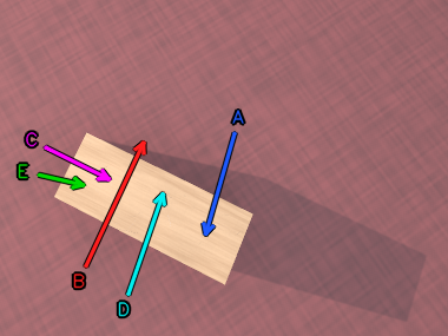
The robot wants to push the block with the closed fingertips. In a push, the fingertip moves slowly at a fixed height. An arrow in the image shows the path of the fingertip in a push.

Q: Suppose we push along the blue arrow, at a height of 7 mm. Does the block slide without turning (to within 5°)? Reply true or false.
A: false
